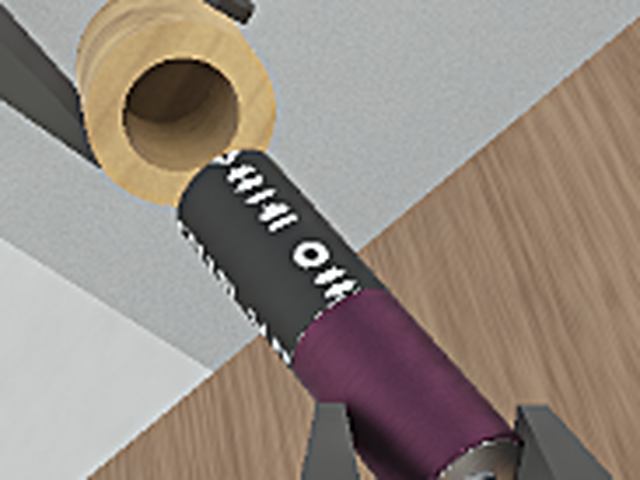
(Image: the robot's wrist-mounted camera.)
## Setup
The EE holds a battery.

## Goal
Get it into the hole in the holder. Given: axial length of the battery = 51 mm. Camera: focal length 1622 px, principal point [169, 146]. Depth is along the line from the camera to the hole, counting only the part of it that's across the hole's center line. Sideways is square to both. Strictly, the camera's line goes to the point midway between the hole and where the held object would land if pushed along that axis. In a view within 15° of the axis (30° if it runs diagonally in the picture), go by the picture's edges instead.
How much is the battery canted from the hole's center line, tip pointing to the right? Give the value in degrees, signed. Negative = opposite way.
-12.9
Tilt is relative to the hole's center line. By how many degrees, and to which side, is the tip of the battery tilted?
12.9° to the left
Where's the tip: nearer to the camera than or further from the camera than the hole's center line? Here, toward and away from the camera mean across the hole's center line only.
Further
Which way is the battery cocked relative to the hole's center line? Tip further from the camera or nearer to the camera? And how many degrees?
29.8° nearer
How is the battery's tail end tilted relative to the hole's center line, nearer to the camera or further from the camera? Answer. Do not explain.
Further
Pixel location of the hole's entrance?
[181, 115]
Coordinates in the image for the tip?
[225, 194]
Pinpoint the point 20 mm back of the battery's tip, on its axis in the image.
[313, 299]
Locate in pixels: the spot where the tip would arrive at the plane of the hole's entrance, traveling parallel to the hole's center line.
[203, 144]
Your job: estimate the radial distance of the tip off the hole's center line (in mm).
5.2
